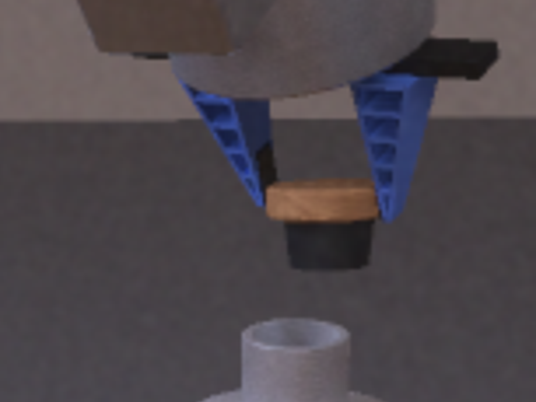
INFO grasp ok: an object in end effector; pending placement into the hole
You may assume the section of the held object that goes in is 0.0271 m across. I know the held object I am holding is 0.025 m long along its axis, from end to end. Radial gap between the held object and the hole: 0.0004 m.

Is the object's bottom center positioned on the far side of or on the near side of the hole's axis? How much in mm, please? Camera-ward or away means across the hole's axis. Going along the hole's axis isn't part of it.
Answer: Hard to tell from this view: probably between 10.0 mm to the near side and 6.0 mm to the far side. A closer look or another angle would help.

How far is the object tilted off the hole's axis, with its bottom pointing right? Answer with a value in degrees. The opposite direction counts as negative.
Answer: 2

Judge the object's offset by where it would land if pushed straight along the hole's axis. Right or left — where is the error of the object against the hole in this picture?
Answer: Right

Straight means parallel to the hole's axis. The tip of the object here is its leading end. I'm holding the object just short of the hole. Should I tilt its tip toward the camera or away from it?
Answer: Away from the camera.

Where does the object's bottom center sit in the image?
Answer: (329, 265)

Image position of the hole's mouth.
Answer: (295, 333)

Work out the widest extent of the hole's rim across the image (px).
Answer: 89 px

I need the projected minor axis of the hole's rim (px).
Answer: 25 px

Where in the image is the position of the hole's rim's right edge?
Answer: (340, 334)

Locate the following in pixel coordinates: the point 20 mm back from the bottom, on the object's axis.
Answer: (328, 200)

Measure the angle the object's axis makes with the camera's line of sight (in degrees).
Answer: 82°

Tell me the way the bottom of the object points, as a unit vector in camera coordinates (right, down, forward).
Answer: [0.05, 0.97, 0.23]

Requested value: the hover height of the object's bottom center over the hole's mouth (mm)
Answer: 23.4 mm

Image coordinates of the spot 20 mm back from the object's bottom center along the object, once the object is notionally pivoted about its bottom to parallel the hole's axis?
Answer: (330, 201)

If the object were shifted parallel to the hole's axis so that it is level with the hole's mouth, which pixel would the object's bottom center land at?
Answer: (327, 337)
